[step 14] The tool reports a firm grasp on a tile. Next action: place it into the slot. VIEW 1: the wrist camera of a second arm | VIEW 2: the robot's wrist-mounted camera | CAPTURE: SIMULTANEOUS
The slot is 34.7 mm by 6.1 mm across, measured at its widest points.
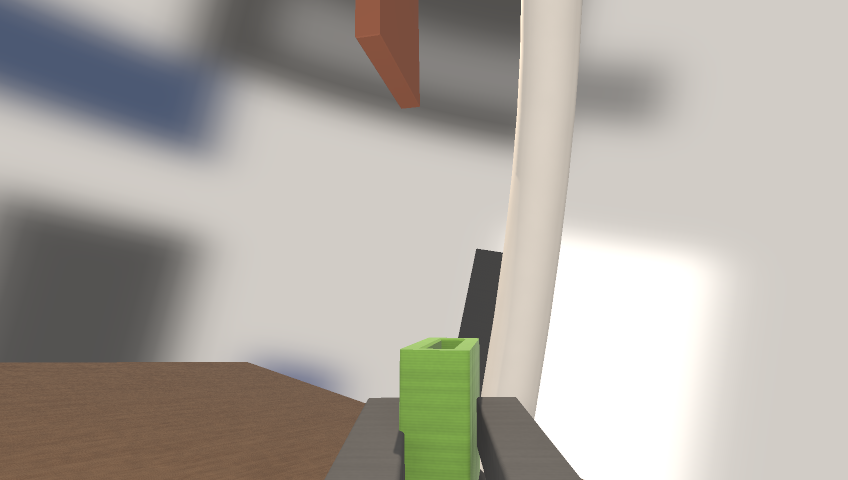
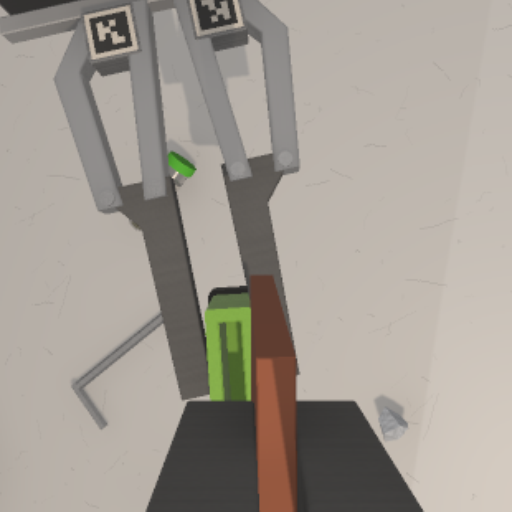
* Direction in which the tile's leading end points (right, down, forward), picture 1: [0.02, 0.99, -0.16]
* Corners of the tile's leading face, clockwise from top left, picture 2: (250, 274), (272, 274), (273, 431), (251, 431)
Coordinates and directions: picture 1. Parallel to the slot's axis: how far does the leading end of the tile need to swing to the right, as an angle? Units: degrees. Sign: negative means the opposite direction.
-1
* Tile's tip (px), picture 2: (262, 352)
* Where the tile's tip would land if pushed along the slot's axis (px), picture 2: (263, 314)
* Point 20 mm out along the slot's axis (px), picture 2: (230, 402)
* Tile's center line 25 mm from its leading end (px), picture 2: (265, 381)
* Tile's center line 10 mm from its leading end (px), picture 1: (391, 34)
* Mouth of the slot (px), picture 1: (445, 342)
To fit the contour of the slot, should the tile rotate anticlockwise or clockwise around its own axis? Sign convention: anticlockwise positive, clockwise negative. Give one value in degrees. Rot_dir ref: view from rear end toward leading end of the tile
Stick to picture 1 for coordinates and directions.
4
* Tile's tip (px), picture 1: (392, 77)
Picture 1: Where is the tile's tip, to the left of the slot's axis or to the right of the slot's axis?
Left
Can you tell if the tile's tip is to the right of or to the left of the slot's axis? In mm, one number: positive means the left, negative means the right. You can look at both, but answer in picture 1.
12.6
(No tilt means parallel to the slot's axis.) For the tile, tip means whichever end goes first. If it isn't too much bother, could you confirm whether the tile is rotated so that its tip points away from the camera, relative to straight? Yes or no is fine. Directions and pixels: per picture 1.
No
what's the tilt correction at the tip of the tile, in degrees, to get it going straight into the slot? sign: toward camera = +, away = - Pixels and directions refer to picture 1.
-2°
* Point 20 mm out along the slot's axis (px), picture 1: (445, 258)
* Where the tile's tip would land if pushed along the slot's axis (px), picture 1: (387, 348)
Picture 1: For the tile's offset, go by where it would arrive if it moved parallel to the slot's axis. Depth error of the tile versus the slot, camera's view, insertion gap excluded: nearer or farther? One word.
nearer
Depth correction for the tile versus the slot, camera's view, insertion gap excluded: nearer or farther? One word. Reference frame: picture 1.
farther
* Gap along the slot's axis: 57.8 mm
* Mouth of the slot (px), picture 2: (233, 384)
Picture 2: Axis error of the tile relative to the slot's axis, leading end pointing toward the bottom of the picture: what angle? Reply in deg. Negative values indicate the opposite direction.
-1
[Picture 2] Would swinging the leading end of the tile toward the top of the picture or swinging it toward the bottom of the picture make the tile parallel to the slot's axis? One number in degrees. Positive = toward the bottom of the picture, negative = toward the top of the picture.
1
